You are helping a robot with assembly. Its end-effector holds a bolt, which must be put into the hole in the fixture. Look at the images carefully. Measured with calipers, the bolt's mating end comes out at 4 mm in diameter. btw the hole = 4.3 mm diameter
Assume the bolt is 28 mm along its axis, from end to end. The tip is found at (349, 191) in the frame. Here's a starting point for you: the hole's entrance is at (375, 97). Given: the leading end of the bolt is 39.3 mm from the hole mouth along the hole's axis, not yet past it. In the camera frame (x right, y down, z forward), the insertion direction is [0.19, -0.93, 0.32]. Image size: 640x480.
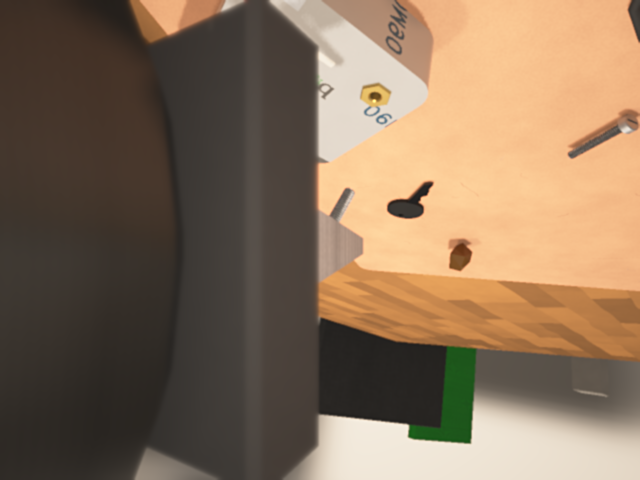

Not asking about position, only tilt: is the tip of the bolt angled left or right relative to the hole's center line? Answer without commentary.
right
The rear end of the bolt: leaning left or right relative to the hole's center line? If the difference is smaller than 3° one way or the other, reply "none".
left
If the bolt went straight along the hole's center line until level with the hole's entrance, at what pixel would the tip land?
(367, 95)
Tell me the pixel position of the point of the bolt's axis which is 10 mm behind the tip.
(337, 213)
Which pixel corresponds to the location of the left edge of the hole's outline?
(369, 96)
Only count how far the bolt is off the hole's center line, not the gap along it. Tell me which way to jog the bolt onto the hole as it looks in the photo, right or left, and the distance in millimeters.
Right, 2.8 millimeters
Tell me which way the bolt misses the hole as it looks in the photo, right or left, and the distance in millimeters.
Left, 2.8 millimeters
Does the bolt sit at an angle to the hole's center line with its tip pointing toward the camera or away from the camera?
away
